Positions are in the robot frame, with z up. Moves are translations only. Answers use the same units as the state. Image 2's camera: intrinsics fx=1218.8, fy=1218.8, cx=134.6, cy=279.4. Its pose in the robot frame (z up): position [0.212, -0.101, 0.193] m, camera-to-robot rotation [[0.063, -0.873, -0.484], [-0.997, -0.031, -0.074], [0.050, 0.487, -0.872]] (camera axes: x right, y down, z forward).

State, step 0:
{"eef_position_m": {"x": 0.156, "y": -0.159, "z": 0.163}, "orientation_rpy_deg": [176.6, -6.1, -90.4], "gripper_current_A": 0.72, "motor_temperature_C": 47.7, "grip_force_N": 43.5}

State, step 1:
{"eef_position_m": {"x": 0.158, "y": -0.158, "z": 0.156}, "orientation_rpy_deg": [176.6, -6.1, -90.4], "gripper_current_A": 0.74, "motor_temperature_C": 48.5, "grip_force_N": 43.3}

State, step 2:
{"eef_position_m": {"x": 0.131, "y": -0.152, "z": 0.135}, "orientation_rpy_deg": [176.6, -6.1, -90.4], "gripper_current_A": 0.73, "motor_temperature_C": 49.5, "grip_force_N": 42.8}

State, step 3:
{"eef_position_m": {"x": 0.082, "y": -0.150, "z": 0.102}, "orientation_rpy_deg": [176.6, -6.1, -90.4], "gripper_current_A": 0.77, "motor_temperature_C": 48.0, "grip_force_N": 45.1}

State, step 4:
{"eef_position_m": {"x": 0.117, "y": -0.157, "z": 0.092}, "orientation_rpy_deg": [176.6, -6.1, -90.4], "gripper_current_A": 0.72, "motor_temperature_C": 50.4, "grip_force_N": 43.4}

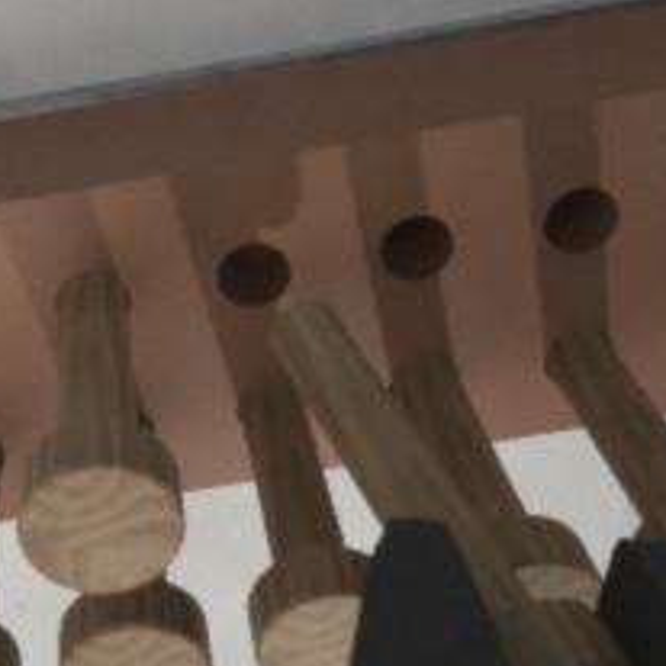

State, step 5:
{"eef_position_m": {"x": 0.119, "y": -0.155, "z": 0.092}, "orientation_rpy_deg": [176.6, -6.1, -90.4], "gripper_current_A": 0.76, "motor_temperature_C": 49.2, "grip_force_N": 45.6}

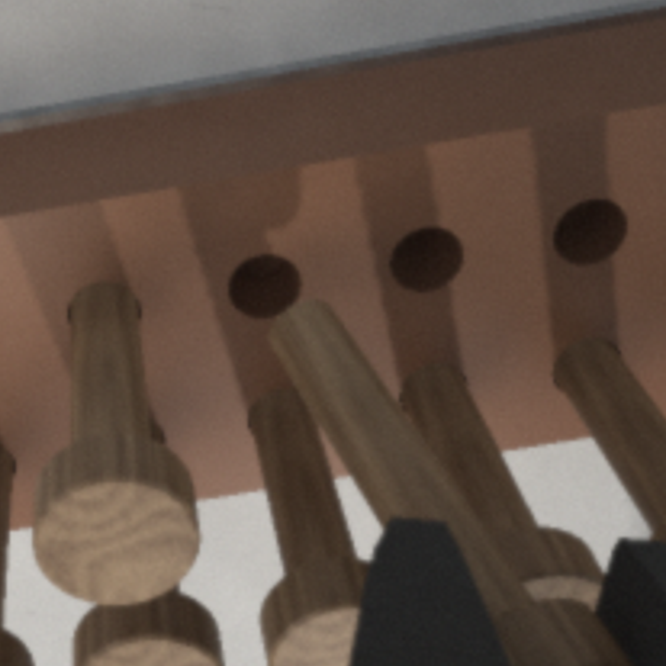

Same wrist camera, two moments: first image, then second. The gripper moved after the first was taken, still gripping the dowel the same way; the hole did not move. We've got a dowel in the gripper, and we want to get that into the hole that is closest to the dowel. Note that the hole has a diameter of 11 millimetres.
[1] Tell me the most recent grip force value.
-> 45.6 N

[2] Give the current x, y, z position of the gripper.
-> {"x": 0.119, "y": -0.155, "z": 0.092}

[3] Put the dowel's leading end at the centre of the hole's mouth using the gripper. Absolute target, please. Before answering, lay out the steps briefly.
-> Now at {"x": 0.119, "y": -0.155, "z": 0.092}
Move by {"x": 0.000, "y": 0.004, "z": -0.012}
x: 0.119 + 0.000 = 0.119
y: -0.155 + 0.004 = -0.151
z: 0.092 - 0.012 = 0.080
=> {"x": 0.119, "y": -0.151, "z": 0.080}
